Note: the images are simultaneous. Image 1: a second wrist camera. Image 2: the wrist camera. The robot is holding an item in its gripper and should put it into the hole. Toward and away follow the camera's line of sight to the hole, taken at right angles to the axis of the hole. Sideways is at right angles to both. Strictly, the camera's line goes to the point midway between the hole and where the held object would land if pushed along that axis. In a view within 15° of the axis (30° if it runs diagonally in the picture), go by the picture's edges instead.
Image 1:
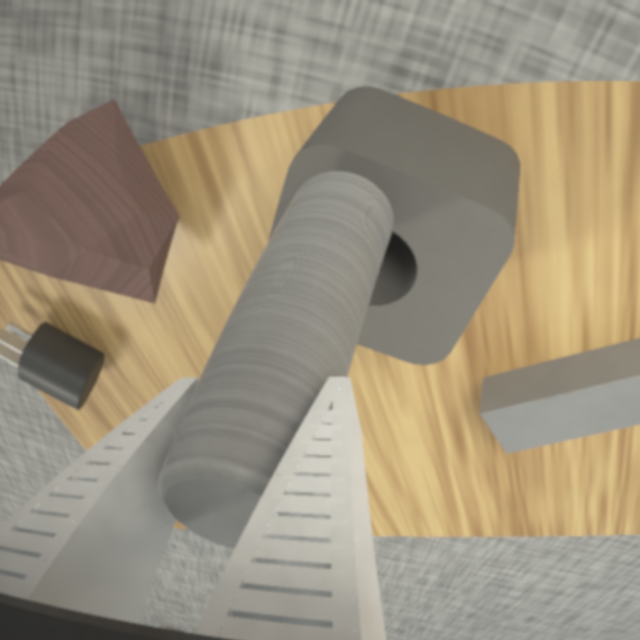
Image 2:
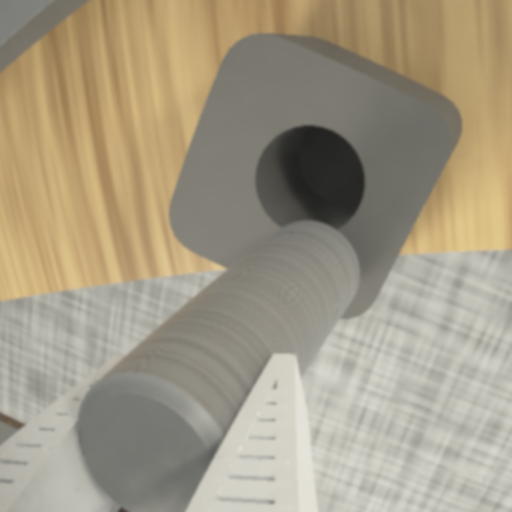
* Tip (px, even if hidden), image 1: (343, 213)
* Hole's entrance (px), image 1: (366, 265)
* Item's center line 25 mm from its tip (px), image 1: (318, 271)
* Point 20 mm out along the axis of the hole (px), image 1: (349, 310)
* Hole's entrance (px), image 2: (308, 181)
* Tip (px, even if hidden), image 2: (311, 269)
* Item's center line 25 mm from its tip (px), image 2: (280, 302)
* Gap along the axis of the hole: 6.8 mm
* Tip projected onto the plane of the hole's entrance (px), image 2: (318, 261)
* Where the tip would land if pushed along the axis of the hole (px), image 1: (350, 200)

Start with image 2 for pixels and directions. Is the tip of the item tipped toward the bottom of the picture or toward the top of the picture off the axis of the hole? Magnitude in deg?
Down, 1 degree

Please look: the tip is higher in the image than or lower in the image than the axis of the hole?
Lower

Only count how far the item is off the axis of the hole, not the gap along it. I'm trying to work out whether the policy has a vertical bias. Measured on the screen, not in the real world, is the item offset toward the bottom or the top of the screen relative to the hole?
Bottom

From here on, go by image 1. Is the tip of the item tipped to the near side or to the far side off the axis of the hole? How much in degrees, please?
0 degrees
